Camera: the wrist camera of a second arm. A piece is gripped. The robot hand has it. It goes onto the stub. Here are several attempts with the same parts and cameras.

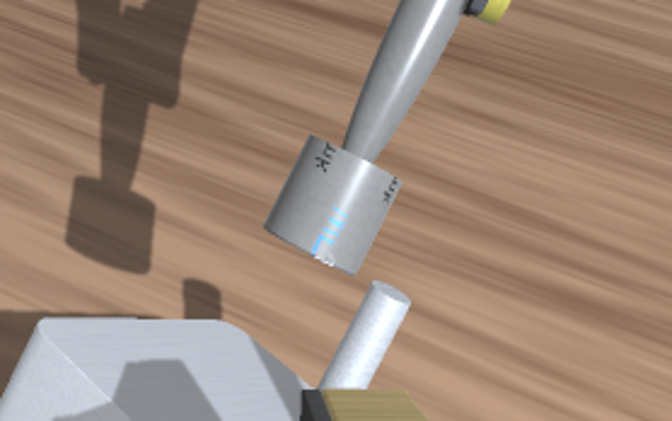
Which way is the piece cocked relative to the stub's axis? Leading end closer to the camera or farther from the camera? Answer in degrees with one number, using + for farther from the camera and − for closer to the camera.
-12
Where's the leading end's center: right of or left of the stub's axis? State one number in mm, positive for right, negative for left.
-13.0
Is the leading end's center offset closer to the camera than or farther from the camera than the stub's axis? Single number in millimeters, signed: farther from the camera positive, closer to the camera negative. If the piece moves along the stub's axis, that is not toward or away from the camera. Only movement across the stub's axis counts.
-9.4
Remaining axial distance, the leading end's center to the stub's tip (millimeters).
1.6 mm

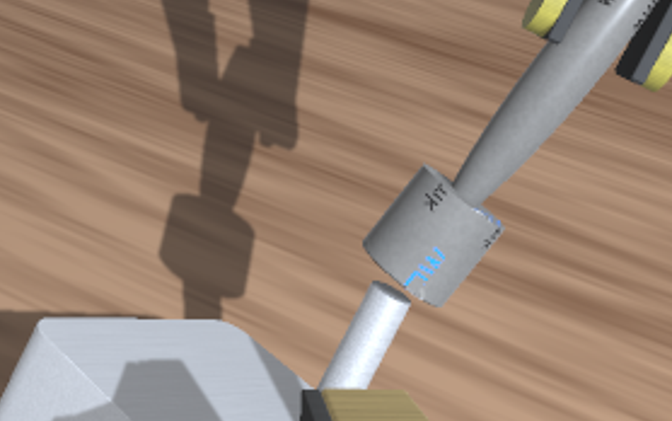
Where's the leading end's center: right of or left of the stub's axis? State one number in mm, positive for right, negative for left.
0.0
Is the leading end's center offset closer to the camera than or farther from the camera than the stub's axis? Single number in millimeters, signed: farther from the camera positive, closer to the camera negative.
+0.1
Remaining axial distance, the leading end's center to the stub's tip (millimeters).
3.0 mm

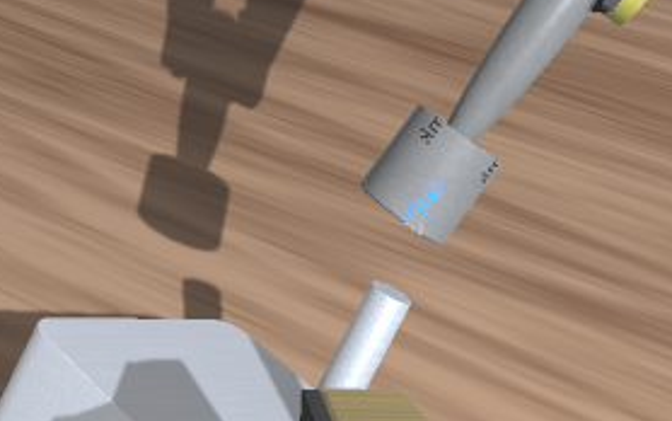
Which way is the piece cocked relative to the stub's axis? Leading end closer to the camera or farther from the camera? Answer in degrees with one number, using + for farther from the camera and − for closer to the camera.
-5
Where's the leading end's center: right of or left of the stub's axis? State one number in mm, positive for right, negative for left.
-4.1
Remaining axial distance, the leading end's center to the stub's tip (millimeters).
10.8 mm

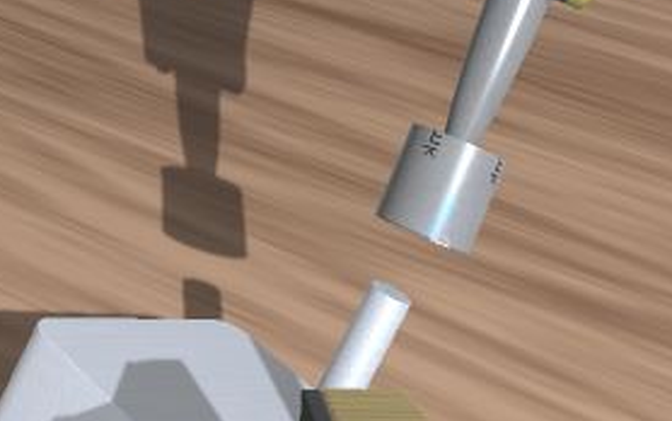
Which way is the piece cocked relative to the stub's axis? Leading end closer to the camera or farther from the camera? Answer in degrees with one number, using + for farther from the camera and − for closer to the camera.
-10
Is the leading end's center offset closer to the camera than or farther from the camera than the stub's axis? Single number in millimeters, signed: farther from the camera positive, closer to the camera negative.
+2.1
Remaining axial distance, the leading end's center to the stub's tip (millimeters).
9.1 mm

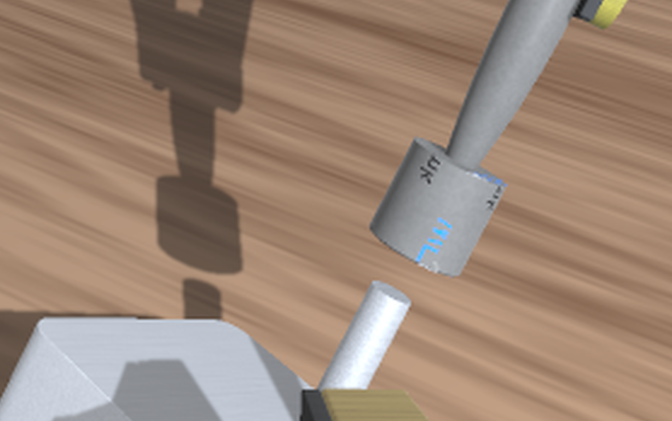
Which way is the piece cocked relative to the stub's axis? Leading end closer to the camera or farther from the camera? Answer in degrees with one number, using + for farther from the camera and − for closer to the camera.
0
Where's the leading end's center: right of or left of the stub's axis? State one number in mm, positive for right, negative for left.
0.0
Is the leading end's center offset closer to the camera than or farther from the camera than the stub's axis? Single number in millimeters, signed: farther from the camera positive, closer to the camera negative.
0.0
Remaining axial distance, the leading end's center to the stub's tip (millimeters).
7.0 mm

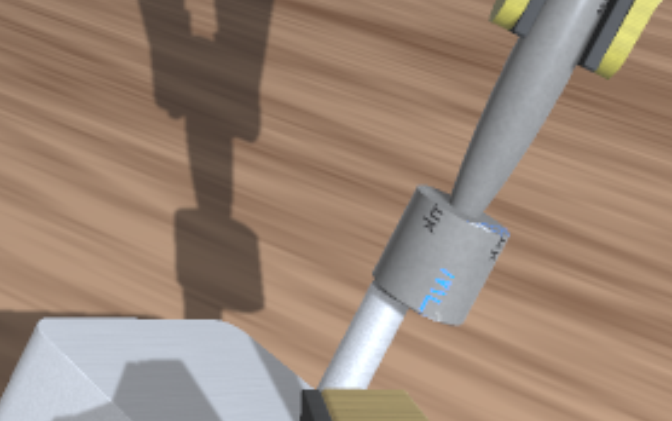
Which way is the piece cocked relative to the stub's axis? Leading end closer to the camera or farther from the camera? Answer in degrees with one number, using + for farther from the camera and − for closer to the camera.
+1
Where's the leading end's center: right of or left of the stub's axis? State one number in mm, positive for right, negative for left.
+3.6
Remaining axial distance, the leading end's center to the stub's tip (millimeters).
1.0 mm

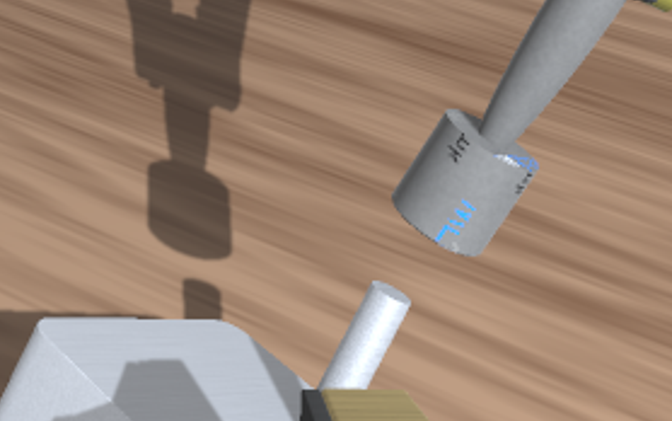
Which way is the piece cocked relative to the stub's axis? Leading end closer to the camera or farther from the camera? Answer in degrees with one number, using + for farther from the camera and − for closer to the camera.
+8
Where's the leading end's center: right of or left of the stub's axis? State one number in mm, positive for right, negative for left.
+1.0
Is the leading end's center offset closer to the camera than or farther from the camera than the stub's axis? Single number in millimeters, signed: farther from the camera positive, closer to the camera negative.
-4.9
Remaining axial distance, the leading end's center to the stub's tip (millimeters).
12.8 mm
